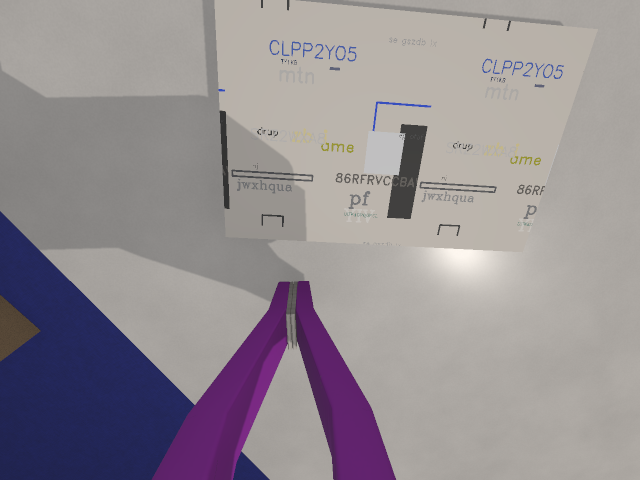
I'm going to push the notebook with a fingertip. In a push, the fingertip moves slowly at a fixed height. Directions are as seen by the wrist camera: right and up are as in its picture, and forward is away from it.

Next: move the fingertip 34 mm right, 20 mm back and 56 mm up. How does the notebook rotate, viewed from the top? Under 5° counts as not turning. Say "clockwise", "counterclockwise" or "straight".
straight

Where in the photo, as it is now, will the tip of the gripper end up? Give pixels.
(366, 179)

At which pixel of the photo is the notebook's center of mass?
(389, 142)
